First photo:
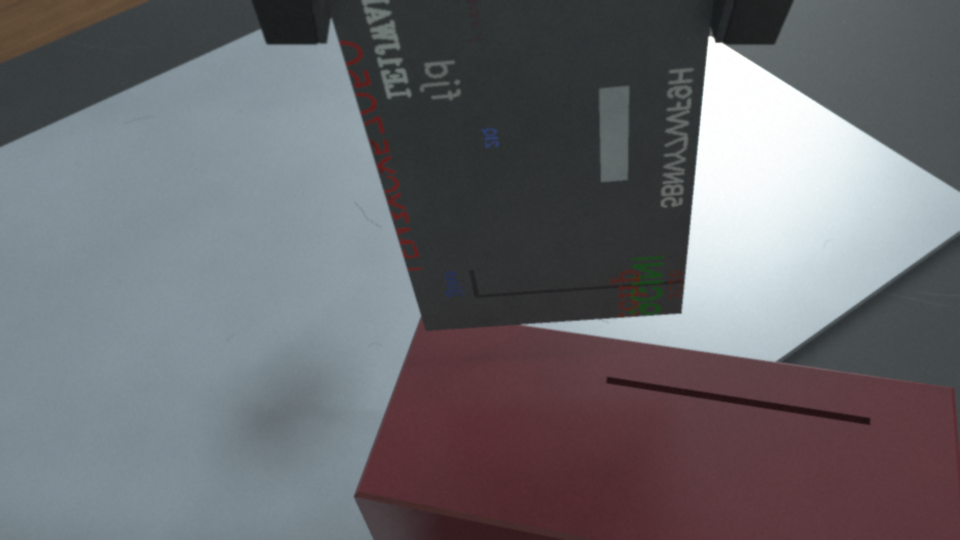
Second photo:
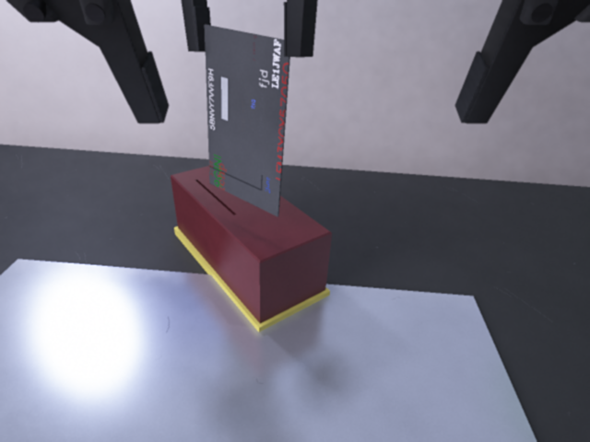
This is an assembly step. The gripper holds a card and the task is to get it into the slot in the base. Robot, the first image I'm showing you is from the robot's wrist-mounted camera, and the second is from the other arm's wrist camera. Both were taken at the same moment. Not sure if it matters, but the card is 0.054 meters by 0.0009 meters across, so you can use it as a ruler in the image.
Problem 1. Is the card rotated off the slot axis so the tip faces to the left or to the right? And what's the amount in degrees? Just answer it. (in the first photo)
0°
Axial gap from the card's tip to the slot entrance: 17.1 mm
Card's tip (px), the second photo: (242, 199)
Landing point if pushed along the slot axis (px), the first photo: (555, 366)
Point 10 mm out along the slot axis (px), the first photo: (739, 374)
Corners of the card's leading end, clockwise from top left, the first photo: (432, 327), (674, 311), (674, 314), (432, 331)
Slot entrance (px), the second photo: (214, 196)

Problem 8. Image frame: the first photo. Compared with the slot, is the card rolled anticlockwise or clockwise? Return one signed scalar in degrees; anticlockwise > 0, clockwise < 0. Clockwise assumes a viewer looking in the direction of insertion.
15

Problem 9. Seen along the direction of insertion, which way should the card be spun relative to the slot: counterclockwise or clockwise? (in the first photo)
It should be spun clockwise.
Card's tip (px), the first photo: (551, 321)

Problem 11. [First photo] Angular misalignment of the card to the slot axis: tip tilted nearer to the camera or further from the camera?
Further

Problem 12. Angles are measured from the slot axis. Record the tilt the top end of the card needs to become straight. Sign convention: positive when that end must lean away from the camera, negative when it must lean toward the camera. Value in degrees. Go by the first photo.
3°
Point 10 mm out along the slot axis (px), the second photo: (213, 182)
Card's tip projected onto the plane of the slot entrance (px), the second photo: (243, 224)
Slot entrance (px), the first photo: (733, 400)
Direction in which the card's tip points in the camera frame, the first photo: [0.12, 0.60, 0.79]

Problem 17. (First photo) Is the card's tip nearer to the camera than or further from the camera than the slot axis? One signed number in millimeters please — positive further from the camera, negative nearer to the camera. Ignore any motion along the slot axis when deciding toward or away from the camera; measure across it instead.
5.1

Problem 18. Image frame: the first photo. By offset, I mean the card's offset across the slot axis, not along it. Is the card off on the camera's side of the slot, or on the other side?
the other side
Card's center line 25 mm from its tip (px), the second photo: (242, 157)
